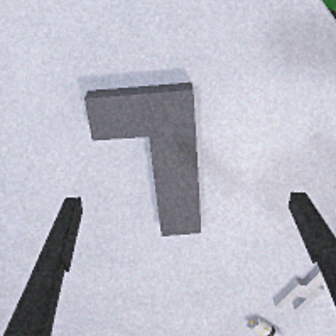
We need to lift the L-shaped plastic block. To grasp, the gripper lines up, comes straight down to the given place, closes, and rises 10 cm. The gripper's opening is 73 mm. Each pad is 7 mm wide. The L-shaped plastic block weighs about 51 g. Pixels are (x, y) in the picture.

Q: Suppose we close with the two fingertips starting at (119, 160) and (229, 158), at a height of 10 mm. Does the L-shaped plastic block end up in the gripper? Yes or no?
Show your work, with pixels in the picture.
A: Way in: clear.
The fingers overlap it by 3 mm from their tips.
Width at the pads: 29 mm
Once gripped, the pads press on it about 5° from head-on.
Weight: about 51 g
Center of mass: (162, 155), 9 mm horizontally from the middle of where it's gripped
The pads can hold that.
Answer: Yes
